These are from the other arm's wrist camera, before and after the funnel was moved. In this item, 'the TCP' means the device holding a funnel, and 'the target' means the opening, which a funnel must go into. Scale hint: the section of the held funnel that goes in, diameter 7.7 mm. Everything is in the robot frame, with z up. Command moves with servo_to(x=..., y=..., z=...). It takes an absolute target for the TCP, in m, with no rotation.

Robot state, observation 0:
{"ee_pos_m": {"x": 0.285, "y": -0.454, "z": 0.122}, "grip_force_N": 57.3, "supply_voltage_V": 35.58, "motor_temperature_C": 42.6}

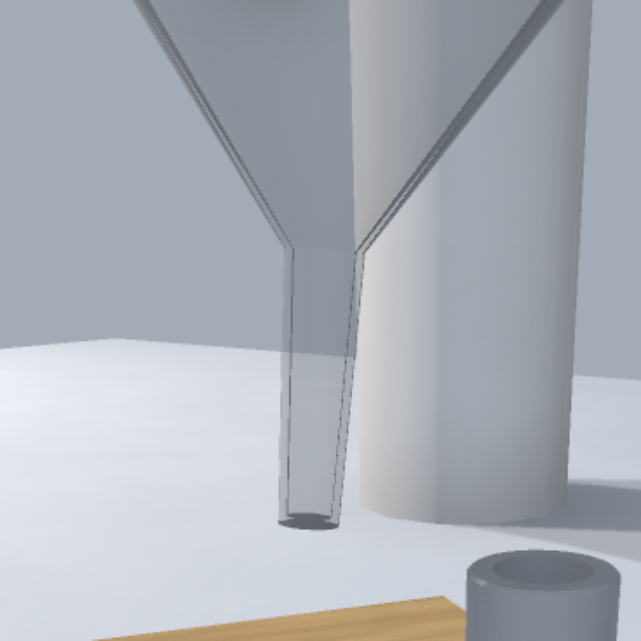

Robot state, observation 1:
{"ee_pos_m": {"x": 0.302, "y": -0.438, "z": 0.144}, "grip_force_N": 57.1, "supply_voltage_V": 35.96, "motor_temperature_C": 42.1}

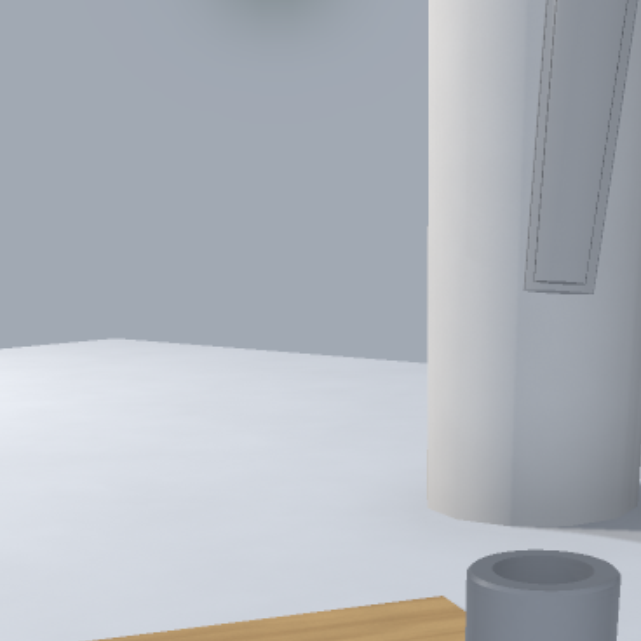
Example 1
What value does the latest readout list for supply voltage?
35.96 V
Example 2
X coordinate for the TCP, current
0.302
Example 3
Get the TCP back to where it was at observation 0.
servo_to(x=0.285, y=-0.454, z=0.122)
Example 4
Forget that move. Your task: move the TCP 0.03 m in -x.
servo_to(x=0.272, y=-0.438, z=0.144)
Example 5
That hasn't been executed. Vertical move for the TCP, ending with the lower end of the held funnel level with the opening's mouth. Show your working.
Now at {"x": 0.302, "y": -0.438, "z": 0.144}
Move by {"x": 0.000, "y": 0.000, "z": -0.027}
x: 0.302 + 0.000 = 0.302
y: -0.438 + 0.000 = -0.438
z: 0.144 - 0.027 = 0.117
Answer: servo_to(x=0.302, y=-0.438, z=0.117)
